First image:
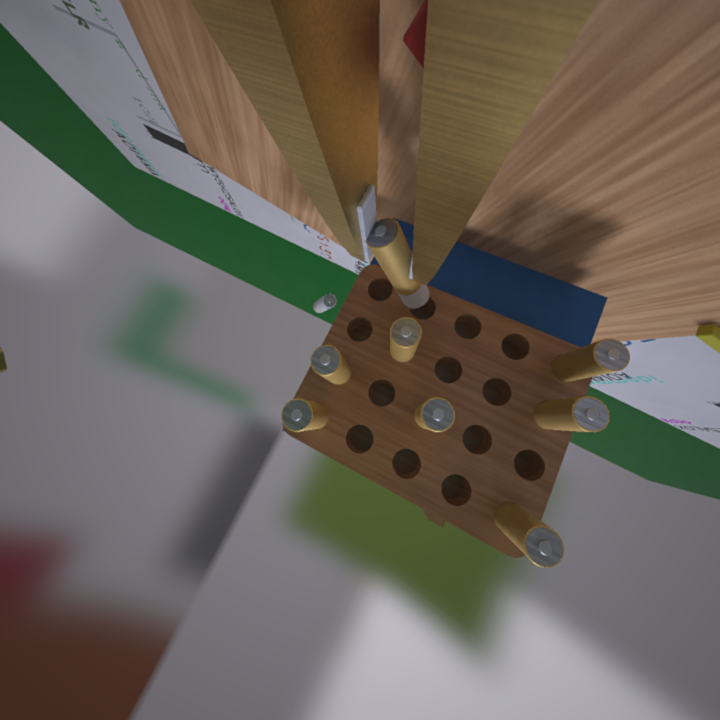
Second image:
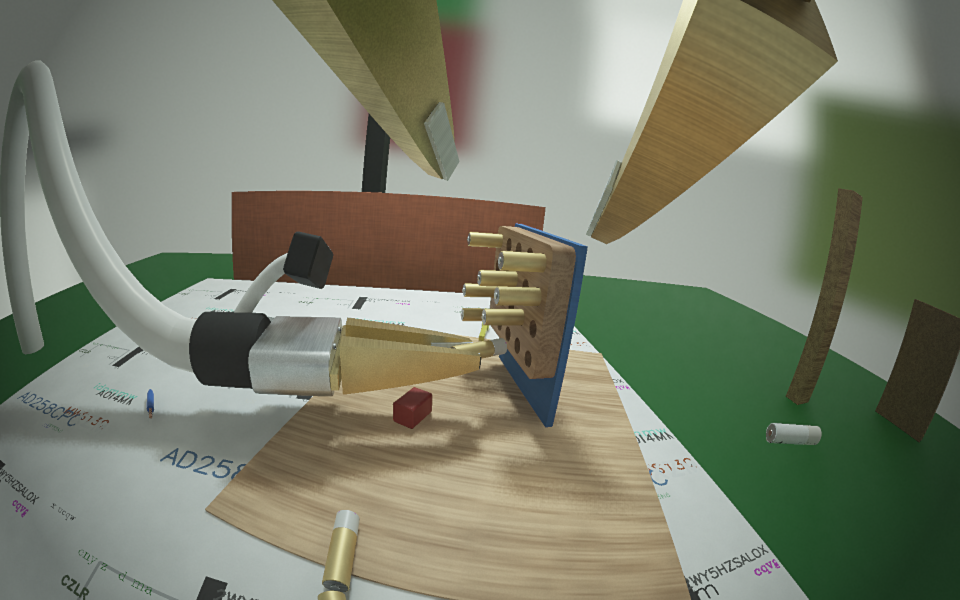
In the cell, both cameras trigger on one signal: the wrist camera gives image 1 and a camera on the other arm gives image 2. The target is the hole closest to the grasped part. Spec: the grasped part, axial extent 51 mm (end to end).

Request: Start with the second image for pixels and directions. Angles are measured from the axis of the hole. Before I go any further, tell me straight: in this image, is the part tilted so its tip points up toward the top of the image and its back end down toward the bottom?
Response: Yes
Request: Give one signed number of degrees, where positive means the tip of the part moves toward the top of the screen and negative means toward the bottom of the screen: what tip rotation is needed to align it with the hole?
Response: -8
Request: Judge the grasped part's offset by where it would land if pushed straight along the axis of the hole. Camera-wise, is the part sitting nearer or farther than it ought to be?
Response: nearer
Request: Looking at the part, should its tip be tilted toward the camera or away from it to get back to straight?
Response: toward
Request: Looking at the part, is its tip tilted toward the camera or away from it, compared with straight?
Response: away
